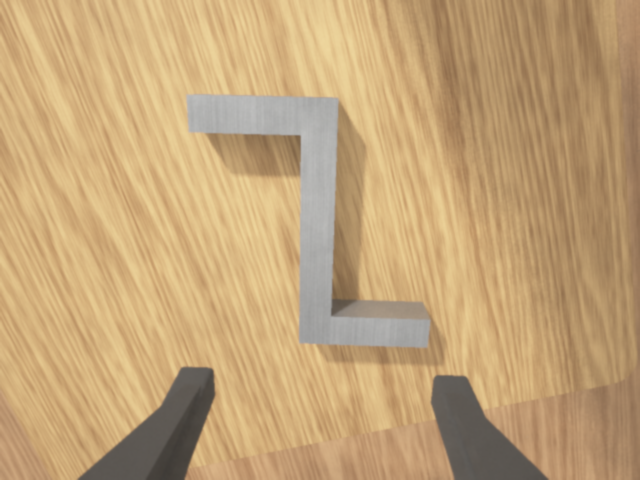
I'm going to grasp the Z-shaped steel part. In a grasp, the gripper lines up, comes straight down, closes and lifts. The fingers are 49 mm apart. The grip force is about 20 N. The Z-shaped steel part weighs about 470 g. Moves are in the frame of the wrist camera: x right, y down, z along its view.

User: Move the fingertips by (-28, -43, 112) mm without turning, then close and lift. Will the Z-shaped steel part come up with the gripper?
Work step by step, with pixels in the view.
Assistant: Open fingertips: (209, 217) and (313, 220)
Their height above the table: 6 mm
Way in: a finger hits the Z-shaped steel part at (314, 235).
Answer: No
